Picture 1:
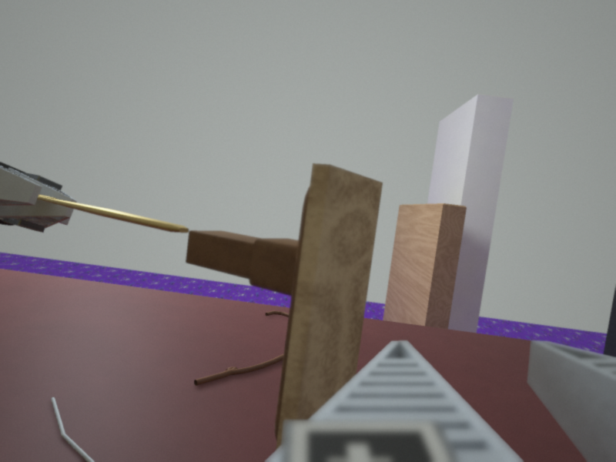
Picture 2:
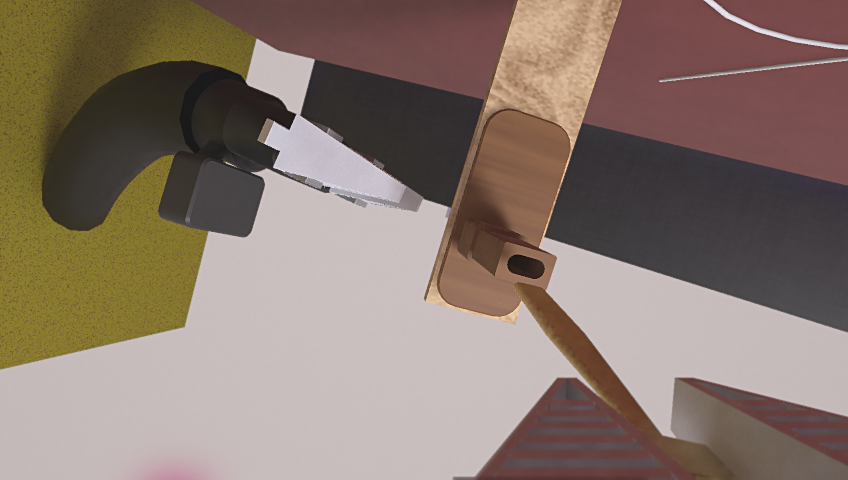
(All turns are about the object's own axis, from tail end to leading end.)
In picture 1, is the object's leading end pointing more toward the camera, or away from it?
Toward
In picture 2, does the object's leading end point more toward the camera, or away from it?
Away
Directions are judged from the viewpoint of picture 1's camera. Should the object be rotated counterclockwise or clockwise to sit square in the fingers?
Clockwise
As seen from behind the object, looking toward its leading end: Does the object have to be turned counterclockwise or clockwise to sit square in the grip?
Counterclockwise
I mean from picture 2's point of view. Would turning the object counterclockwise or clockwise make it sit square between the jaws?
Counterclockwise
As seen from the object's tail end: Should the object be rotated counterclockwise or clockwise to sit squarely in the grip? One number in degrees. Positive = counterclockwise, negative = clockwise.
13
